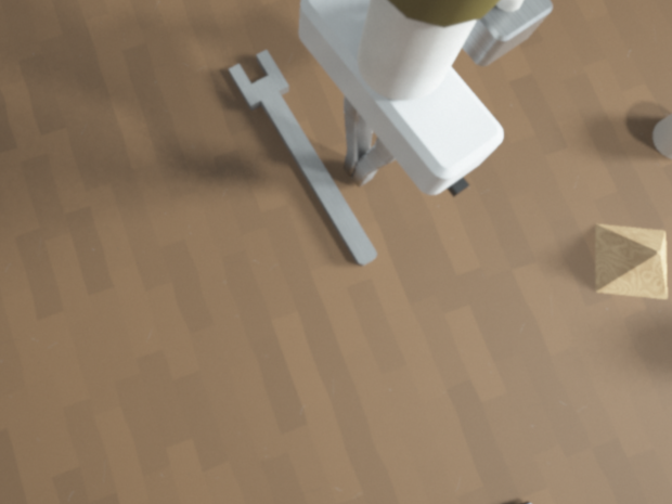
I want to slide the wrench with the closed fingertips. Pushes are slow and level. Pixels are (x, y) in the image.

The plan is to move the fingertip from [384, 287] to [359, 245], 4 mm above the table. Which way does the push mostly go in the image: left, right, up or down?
up

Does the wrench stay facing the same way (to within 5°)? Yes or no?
Yes
